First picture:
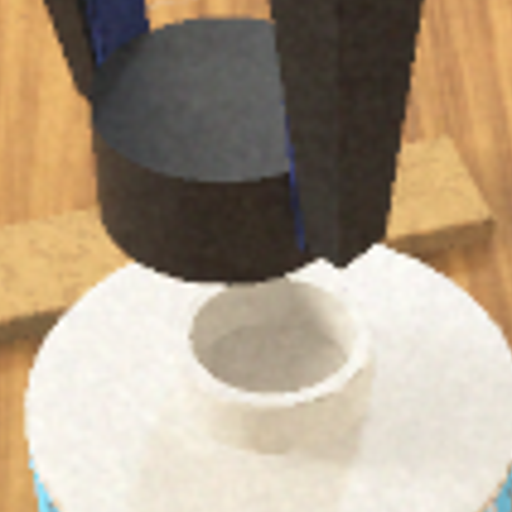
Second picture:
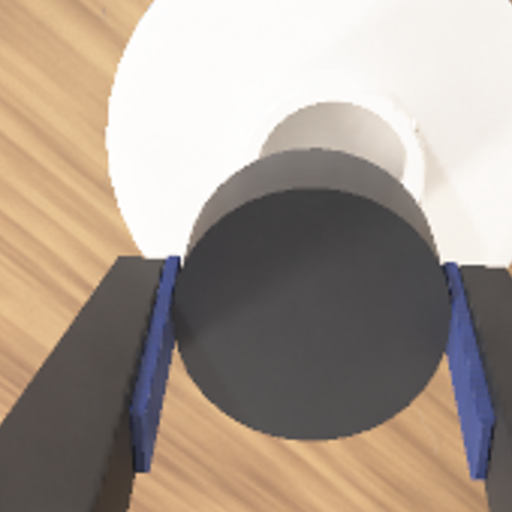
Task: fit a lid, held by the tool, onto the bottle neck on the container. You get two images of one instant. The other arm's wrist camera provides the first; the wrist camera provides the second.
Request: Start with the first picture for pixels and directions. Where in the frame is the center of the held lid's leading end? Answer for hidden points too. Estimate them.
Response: (227, 201)

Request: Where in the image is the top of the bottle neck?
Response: (272, 334)

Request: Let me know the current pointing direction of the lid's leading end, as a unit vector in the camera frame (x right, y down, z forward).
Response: [0.00, 0.61, 0.79]

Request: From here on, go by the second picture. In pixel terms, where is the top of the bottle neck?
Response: (333, 177)

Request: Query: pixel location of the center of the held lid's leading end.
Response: (311, 269)

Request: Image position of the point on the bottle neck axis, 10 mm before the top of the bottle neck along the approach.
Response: (334, 197)

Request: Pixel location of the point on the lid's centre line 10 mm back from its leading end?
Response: (311, 296)

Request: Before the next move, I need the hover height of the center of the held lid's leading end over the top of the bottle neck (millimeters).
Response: 27.2

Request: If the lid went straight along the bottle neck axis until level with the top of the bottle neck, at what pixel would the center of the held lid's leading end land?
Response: (310, 204)

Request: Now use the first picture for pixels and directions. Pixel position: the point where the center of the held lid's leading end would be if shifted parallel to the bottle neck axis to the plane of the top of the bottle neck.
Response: (233, 338)

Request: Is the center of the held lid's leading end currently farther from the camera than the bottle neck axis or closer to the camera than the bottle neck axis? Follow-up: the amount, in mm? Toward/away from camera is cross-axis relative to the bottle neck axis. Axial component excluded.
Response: 0.7 mm closer

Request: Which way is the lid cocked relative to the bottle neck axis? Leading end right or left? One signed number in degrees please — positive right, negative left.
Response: -1

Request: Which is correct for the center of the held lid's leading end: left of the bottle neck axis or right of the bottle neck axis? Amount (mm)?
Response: 6.1 mm left

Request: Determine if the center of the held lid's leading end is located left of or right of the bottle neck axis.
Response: left

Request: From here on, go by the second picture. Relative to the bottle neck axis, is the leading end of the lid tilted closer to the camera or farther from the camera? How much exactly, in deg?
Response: 1° farther
